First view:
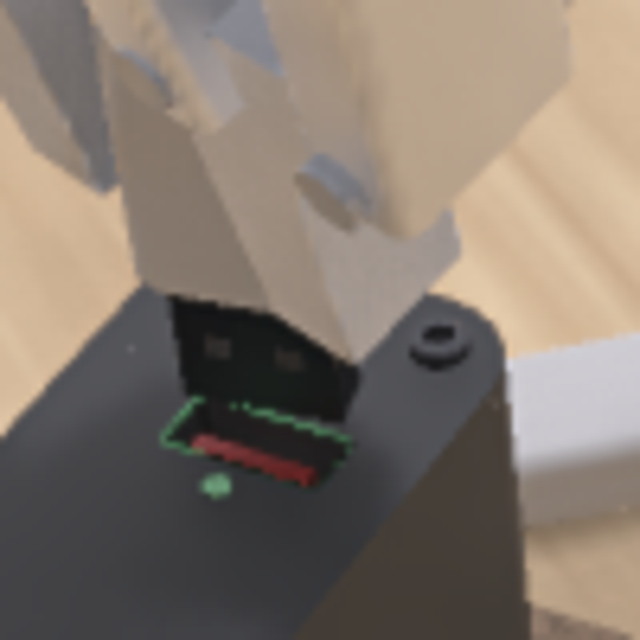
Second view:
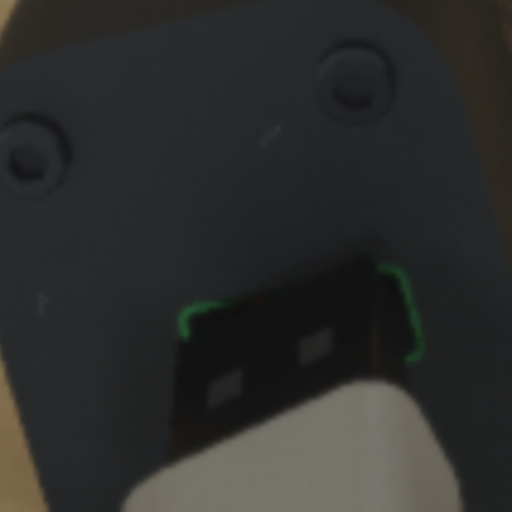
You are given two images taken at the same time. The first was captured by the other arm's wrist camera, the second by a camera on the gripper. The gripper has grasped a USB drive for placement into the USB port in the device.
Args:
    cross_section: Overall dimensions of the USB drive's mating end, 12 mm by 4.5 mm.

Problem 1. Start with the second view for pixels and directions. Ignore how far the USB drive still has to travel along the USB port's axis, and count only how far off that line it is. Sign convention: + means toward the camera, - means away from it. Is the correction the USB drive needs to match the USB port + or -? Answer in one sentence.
The correction is -.
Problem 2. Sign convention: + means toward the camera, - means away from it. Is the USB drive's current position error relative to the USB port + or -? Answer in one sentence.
The error is +.
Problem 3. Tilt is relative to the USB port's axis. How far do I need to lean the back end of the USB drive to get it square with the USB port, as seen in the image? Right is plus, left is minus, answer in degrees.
-5.0°
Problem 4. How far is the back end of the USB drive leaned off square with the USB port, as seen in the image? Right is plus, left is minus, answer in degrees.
5.0°
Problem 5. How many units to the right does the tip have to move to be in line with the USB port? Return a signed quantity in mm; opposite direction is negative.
0.7
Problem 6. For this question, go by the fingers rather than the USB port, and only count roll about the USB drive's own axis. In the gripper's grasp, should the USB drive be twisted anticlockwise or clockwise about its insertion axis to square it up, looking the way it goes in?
Clockwise
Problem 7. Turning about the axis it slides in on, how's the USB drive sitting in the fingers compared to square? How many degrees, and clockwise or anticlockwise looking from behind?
27.1 degrees anticlockwise
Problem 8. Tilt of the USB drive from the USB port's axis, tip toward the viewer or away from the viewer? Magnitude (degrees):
1.8° toward
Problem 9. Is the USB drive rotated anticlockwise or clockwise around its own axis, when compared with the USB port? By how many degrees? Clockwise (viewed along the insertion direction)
11.4° anticlockwise
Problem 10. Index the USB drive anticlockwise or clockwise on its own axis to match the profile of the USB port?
clockwise
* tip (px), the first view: (272, 390)
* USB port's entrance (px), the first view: (257, 441)
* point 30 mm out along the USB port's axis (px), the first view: (197, 88)
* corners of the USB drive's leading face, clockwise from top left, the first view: (204, 353), (362, 383), (342, 427), (182, 397)
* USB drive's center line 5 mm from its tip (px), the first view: (265, 339)
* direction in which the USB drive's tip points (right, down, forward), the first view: [0.06, 0.59, 0.80]
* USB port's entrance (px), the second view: (301, 333)
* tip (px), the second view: (289, 327)
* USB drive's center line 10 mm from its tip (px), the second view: (289, 465)
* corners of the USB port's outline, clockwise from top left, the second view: (182, 313), (397, 267), (421, 353), (207, 397)
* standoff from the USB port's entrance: 2.9 mm
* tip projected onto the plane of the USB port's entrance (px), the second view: (293, 293)
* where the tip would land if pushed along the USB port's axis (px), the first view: (277, 422)
